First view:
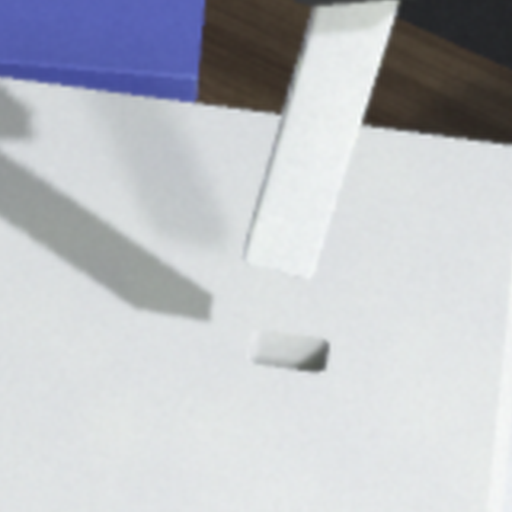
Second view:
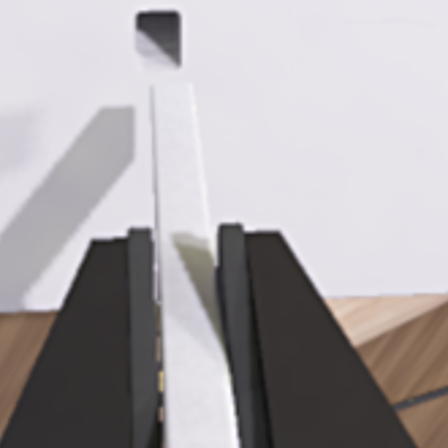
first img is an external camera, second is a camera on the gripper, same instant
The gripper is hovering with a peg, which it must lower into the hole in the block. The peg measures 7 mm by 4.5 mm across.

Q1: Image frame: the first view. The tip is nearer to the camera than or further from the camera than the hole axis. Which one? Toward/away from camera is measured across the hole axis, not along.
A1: Nearer

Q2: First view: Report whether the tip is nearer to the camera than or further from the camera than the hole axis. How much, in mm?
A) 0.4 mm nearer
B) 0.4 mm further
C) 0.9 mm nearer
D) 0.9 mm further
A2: C

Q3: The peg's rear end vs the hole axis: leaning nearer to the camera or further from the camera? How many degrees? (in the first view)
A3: 0°
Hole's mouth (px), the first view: [288, 351]
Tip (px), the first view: [278, 259]
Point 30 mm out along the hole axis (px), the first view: [318, 107]
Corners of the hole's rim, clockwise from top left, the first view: [252, 328], [331, 339], [325, 374], [245, 362]
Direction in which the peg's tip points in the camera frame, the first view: [-0.17, 0.69, 0.70]
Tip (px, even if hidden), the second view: [172, 112]
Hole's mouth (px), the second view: [158, 40]
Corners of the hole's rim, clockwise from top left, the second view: [133, 10], [181, 9], [182, 70], [135, 72]
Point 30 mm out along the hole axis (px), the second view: [168, 196]
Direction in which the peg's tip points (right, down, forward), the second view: [-0.03, -0.26, 0.96]
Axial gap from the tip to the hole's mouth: 12.2 mm
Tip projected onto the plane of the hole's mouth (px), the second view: [167, 56]
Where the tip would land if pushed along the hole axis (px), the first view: [267, 354]

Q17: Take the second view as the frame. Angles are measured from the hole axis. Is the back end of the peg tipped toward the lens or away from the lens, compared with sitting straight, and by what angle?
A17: Toward the lens, 8°

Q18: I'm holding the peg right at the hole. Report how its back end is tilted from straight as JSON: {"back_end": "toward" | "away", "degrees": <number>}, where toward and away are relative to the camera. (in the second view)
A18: {"back_end": "toward", "degrees": 8}
